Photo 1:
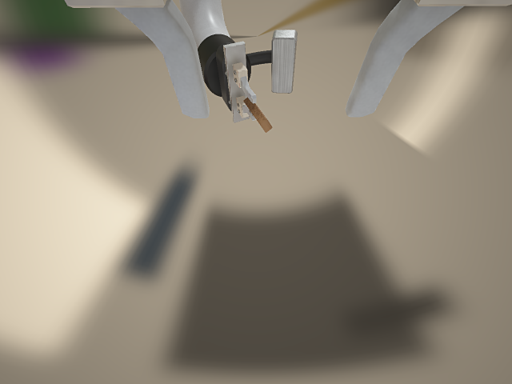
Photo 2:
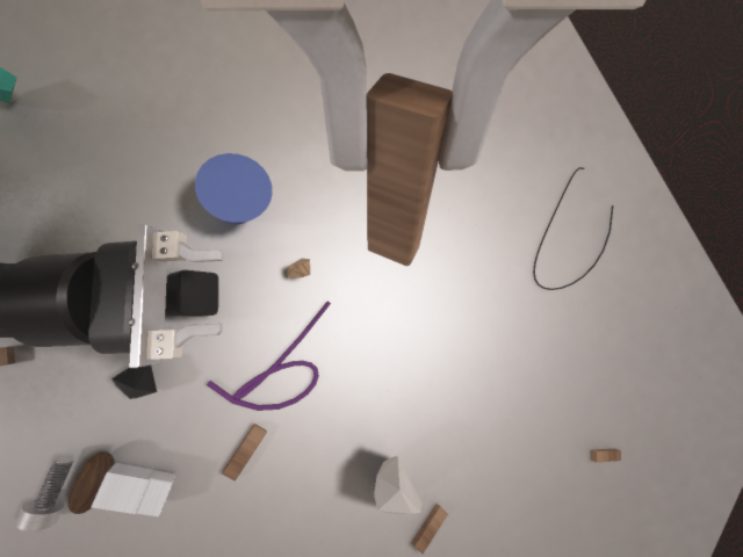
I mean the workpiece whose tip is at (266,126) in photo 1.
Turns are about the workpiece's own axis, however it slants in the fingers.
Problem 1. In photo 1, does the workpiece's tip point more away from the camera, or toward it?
toward
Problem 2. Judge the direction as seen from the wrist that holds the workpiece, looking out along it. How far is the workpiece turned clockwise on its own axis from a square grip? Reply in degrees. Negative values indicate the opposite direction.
27
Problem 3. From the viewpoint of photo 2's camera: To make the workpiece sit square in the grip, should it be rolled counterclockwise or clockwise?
counterclockwise
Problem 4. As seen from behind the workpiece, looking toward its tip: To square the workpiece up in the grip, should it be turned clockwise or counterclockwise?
counterclockwise
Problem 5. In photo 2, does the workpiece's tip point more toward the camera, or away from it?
away
